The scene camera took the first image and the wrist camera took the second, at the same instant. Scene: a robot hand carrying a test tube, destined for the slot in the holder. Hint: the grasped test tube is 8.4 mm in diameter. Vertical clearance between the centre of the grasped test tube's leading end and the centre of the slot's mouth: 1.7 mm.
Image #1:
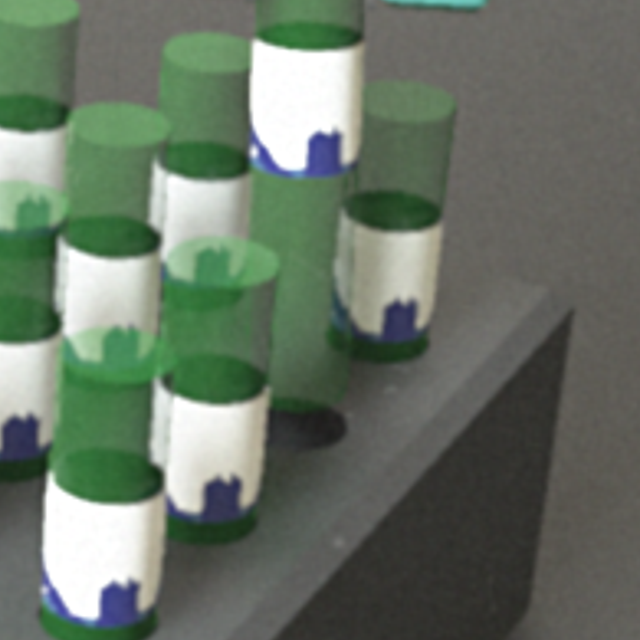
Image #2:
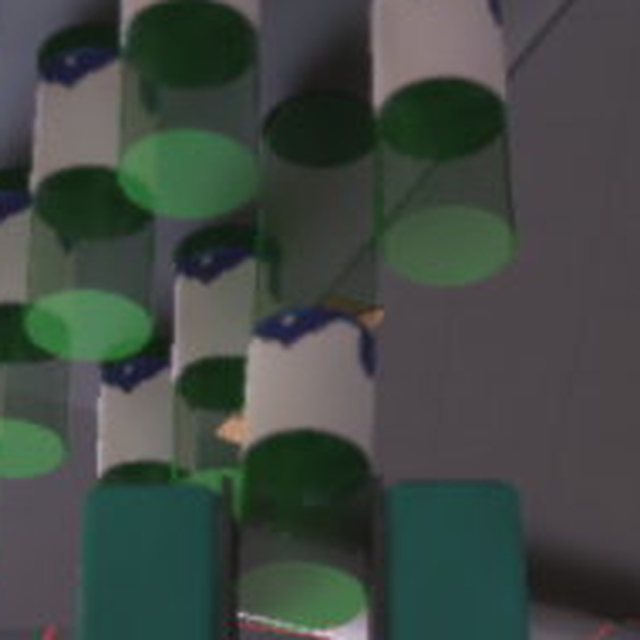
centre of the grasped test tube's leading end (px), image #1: (296, 393)
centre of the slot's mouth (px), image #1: (293, 423)
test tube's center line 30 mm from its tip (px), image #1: (309, 36)
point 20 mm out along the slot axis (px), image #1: (316, 200)
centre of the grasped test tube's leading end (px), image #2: (324, 131)
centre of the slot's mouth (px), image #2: (321, 130)
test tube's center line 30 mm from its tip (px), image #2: (306, 468)
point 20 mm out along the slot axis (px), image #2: (326, 359)
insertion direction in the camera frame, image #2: [0.00, -0.89, 0.45]
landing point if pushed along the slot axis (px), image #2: (323, 112)
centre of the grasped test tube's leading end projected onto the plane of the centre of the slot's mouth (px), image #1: (294, 411)
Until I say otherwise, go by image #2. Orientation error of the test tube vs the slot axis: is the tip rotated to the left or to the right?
right
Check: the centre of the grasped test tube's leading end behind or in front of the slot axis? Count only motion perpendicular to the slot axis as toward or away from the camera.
in front
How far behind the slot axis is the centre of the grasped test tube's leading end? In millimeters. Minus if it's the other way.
-2
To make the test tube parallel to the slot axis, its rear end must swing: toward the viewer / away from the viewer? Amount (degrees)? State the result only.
away, 6 deg
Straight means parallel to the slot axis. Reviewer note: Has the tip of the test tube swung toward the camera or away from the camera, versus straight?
The tip has swung 6° away from the camera.
